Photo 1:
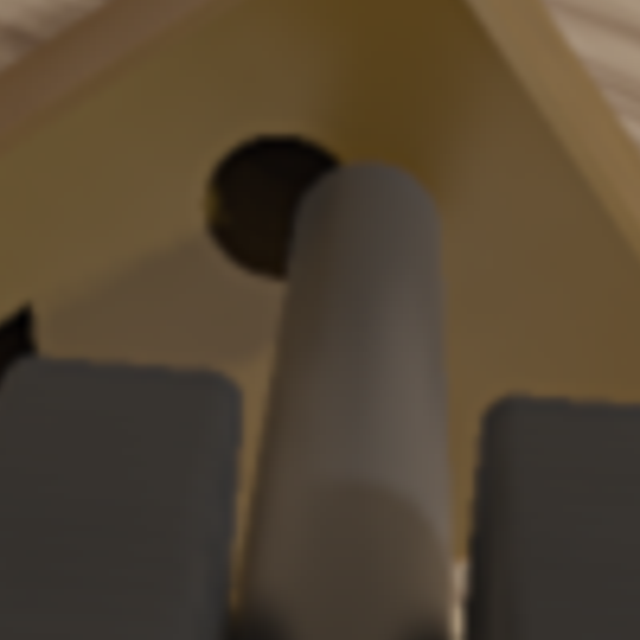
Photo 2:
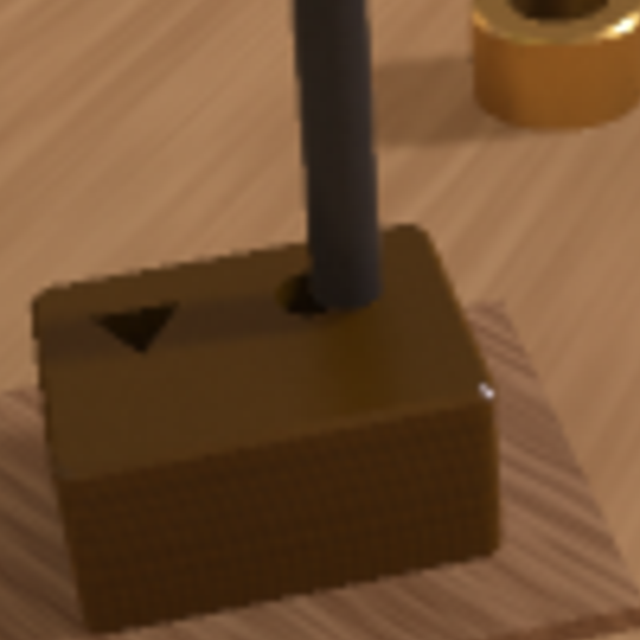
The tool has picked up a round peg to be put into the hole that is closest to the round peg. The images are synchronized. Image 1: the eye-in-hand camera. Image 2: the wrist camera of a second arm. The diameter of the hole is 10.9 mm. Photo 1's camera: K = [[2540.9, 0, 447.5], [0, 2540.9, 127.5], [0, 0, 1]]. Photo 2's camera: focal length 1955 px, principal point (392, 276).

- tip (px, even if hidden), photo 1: (368, 229)
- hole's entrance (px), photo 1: (280, 207)
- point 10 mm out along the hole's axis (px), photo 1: (271, 255)
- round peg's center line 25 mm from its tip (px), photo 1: (360, 347)
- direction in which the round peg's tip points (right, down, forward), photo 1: [-0.01, -0.24, 0.97]
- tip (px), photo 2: (347, 295)
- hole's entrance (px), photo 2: (311, 293)
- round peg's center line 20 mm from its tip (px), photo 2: (339, 172)
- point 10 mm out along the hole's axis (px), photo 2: (304, 235)
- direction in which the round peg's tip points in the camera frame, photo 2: [0.04, 0.84, 0.53]
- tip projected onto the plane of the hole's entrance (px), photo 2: (348, 304)
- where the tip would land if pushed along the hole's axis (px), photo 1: (369, 222)
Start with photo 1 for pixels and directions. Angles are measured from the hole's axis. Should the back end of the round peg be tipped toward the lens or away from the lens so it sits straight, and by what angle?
Away from the lens, 3°
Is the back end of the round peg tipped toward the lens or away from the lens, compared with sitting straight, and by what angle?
Toward the lens, 3°
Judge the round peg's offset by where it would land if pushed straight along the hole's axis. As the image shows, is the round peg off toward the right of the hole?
Yes
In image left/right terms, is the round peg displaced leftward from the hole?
No
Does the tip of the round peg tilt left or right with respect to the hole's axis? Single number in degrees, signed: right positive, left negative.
0
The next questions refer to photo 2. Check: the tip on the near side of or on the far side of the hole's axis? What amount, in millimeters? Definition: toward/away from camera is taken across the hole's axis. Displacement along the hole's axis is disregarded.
3.7 mm to the near side
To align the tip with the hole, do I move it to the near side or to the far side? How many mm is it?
3.7 mm to the far side
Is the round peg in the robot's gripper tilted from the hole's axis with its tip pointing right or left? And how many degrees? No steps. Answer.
2° left
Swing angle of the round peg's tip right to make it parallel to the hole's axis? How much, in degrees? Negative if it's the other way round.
2
